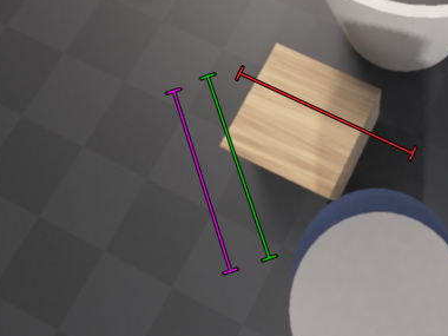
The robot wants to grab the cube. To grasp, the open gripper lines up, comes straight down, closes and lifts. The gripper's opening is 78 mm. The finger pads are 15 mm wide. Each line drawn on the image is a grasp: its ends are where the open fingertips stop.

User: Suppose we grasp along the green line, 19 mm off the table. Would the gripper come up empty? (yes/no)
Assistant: yes
